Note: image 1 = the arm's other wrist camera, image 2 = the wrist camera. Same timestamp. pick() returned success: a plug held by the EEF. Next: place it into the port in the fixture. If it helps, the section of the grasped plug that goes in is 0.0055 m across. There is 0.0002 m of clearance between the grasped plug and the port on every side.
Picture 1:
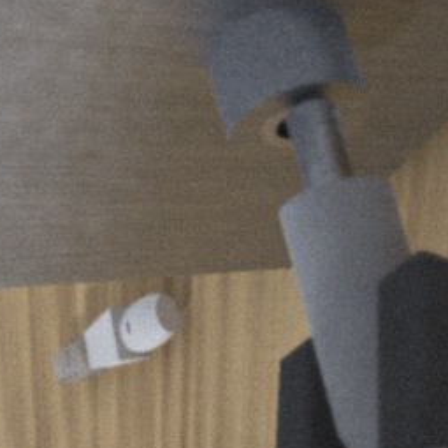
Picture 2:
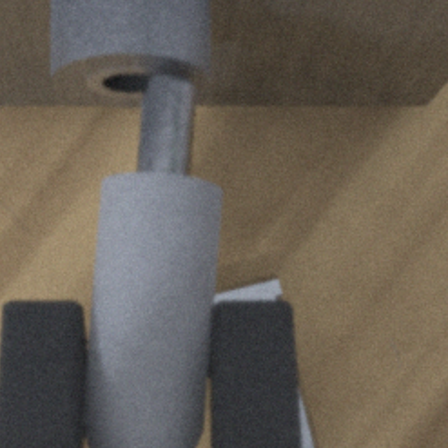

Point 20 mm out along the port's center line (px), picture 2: (130, 276)
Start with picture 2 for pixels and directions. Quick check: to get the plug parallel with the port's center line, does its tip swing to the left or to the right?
Left
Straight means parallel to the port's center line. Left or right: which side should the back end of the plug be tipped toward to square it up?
Right
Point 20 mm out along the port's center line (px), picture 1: (356, 288)
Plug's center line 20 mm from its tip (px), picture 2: (154, 276)
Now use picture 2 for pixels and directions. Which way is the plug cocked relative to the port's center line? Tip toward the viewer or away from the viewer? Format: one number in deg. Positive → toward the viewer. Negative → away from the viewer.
0
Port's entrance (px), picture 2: (130, 83)
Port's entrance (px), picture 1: (300, 124)
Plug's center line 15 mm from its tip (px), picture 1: (345, 236)
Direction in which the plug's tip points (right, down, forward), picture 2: [0.08, -1.00, 0.04]
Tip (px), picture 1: (308, 105)
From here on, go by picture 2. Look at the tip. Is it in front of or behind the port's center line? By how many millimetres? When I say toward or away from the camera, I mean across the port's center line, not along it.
1.6 mm in front
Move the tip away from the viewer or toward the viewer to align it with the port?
Away
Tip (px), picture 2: (171, 80)
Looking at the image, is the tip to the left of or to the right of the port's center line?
Right
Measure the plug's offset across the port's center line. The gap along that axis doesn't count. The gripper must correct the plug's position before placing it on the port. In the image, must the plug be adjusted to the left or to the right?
To the left
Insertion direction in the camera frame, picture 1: [-0.31, -0.93, 0.19]
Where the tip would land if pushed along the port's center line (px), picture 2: (171, 77)
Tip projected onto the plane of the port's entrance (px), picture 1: (307, 102)
